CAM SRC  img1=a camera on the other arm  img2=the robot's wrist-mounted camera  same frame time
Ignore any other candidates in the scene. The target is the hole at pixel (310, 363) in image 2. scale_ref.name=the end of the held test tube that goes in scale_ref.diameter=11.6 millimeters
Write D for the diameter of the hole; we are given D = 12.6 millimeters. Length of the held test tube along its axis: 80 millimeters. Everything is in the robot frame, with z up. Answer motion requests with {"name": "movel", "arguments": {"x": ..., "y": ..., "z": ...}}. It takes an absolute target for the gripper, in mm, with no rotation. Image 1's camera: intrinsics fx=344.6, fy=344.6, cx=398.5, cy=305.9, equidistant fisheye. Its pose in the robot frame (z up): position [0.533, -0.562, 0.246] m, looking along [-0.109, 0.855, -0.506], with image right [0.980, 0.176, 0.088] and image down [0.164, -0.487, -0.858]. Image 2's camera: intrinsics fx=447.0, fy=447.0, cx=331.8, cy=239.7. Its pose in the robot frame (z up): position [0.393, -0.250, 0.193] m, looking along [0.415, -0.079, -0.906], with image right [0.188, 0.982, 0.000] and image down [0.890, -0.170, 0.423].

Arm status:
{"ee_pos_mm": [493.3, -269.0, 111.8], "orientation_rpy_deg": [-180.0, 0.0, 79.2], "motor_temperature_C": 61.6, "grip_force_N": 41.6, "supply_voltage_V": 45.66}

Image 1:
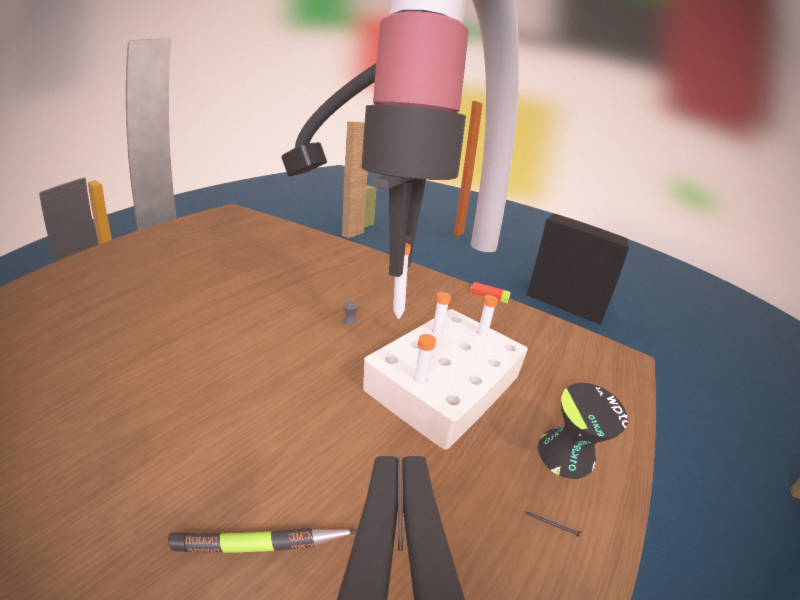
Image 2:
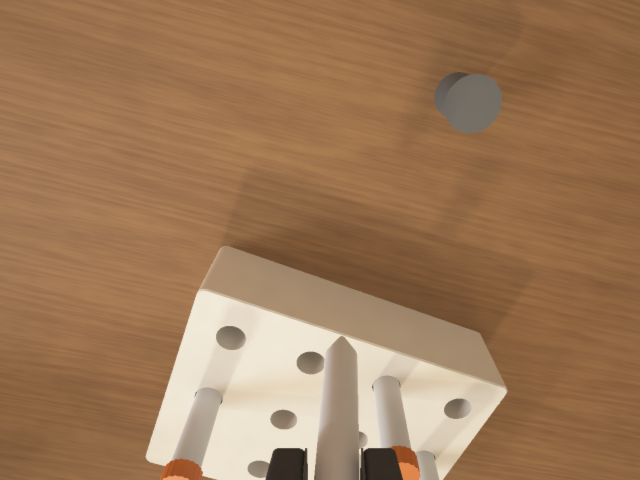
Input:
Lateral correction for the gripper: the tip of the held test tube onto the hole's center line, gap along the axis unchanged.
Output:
{"name": "movel", "arguments": {"x": 516.0, "y": -286.4, "z": 111.8}}
